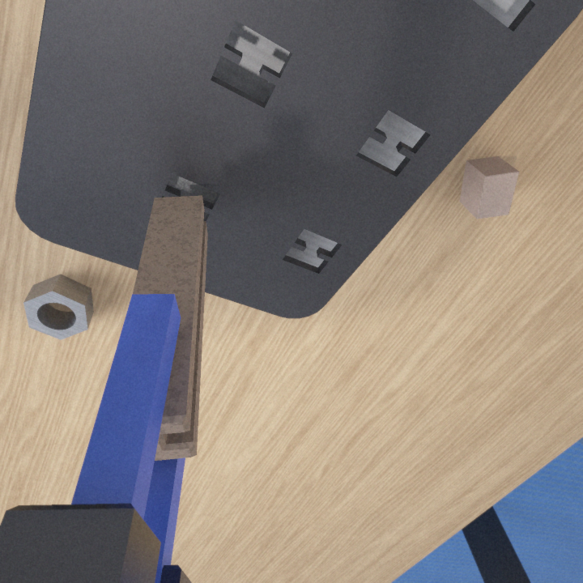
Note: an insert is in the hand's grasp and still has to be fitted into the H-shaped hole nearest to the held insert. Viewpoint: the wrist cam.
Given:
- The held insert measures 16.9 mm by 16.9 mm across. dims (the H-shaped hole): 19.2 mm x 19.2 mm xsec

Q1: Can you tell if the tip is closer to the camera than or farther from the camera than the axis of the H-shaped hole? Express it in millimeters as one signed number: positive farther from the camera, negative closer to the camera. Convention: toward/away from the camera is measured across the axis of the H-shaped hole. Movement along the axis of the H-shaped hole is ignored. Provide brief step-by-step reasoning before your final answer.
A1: Tip at [182, 215], H-shaped hole at [187, 202]
Gap along the axis ≈ 9.9 mm
Pushed straight in, it lands at [185, 200]
Its miss has a component of 1.9 px closer to the camera
Scale that way ≈ 2.12 px/mm
Offset = 1.9 / 2.12 = 0.9 mm
Answer: -0.9
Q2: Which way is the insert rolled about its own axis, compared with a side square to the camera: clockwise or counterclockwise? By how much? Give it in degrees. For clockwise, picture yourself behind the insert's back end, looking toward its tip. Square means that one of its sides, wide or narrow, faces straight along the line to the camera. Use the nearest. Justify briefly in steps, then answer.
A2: Across its tip, its midline runs from [162, 216] to [202, 214]
Square to the camera, that would run from [161, 211] to [202, 218]
So it's rolled about 15° counterclockwise
Answer: 15° counterclockwise
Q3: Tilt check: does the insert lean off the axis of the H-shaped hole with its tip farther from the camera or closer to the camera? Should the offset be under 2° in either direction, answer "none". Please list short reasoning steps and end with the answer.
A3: If it were straight, the insert would be seen about 37° from end-on
It's seen about 33° from end-on
Its back end leans 37 - 33 = 4° closer to the camera, so its tip points farther from the camera
Answer: farther
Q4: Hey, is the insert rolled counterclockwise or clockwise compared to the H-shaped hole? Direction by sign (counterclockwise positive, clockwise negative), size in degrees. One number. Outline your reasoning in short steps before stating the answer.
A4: Across its tip, its midline runs from [162, 216] to [202, 214]
Matched to the H-shaped hole, that would run from [162, 207] to [201, 222]
So it's rolled about 28° counterclockwise
Answer: 28
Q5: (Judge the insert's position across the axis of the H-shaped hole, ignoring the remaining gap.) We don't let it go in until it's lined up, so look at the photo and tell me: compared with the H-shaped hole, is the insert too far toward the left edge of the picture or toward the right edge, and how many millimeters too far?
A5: Toward the left edge, 1.1 mm
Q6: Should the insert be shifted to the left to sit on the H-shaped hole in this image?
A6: No
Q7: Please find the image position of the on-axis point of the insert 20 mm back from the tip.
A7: [178, 247]
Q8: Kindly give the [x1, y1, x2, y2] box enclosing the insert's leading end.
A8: [158, 196, 204, 232]
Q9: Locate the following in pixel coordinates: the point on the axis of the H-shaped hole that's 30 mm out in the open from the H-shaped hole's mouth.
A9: [178, 253]
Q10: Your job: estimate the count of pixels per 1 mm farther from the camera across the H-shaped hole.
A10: 2.1
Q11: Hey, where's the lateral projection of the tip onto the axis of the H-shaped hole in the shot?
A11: [185, 217]
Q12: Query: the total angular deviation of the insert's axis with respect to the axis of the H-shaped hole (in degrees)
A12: 5
